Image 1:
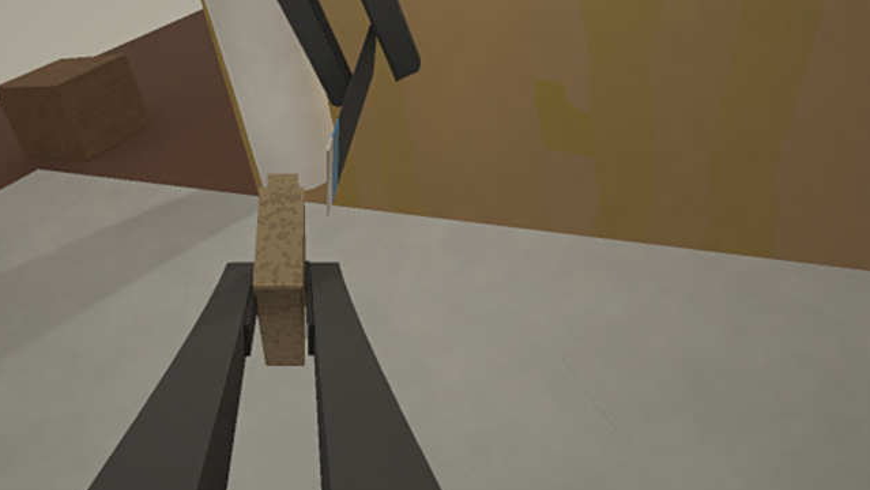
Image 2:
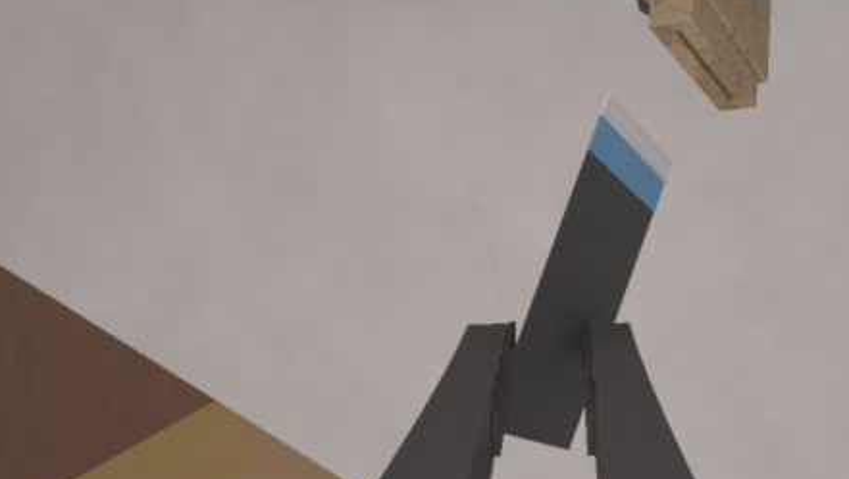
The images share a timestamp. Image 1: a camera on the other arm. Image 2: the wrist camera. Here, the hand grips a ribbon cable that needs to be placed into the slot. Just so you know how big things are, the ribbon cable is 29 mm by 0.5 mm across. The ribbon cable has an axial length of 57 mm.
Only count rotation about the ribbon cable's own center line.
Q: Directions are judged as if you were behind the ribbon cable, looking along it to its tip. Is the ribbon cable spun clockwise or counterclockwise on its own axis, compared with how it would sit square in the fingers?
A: counterclockwise
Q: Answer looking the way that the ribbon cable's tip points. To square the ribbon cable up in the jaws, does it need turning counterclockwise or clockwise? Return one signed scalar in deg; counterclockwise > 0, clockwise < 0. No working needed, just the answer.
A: -28
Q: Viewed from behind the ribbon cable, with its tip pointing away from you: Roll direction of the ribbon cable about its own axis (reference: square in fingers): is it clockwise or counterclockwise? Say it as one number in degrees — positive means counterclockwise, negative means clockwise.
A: 28
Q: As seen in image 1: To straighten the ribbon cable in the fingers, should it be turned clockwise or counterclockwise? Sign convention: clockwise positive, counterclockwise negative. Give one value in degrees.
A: -28
